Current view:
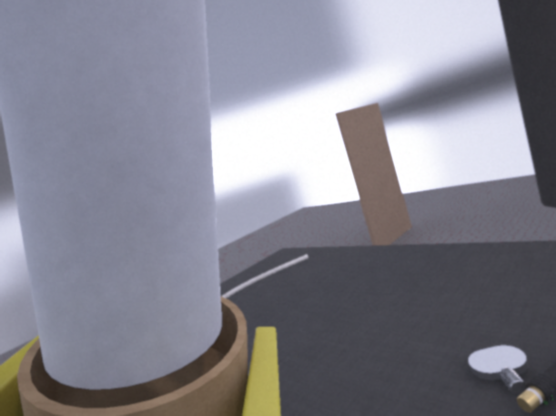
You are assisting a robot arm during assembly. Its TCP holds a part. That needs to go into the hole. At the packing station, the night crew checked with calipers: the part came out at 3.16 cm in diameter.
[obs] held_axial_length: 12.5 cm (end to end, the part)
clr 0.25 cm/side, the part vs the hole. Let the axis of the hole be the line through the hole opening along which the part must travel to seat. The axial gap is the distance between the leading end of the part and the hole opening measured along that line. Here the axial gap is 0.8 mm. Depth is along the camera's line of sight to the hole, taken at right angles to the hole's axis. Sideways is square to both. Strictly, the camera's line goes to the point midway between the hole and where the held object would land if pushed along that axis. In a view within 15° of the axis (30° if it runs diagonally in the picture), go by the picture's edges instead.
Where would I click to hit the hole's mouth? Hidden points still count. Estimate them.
(144, 335)

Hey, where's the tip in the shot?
(140, 331)

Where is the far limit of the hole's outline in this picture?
(139, 294)

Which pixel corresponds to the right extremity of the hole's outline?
(234, 314)

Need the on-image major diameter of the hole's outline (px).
213 px

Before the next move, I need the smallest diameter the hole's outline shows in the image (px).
104 px

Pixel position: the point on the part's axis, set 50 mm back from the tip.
(111, 62)

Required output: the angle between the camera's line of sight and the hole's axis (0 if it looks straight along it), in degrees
59 degrees

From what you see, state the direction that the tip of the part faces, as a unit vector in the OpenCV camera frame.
[0.01, 0.98, 0.21]

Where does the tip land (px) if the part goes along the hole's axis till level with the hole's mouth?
(140, 334)

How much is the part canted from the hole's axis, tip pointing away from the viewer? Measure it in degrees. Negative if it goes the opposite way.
-1

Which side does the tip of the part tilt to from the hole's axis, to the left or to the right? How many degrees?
0 degrees
